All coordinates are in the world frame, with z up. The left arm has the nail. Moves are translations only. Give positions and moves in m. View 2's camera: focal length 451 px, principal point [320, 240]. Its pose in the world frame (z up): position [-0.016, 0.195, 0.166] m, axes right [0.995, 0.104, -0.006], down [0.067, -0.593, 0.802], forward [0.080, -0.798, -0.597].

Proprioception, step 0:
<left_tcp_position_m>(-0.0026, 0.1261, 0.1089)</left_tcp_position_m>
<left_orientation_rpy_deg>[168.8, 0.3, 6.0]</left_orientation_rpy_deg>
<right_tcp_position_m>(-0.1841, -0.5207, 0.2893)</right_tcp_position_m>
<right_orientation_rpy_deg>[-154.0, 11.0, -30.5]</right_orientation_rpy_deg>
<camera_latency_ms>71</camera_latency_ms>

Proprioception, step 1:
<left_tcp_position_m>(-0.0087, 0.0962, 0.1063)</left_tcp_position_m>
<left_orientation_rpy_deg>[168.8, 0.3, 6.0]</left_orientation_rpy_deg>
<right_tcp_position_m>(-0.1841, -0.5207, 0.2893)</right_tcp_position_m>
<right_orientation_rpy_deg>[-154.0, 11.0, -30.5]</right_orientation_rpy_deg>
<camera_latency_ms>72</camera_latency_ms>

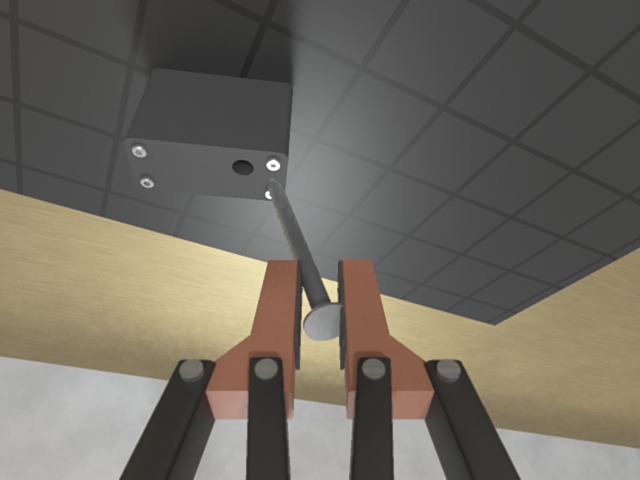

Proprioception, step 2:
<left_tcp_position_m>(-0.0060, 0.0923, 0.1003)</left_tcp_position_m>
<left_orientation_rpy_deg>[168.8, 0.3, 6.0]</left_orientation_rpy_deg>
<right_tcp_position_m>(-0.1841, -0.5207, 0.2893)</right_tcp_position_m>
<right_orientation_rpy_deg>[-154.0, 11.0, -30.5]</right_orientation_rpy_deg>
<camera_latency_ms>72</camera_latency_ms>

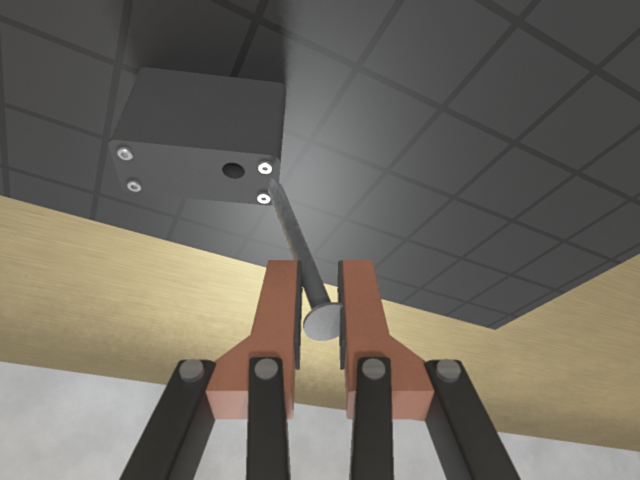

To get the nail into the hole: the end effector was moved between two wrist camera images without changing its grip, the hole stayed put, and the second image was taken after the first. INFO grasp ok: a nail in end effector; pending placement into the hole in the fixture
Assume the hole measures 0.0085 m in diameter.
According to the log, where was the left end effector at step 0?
(-0.0026, 0.1261, 0.1089)
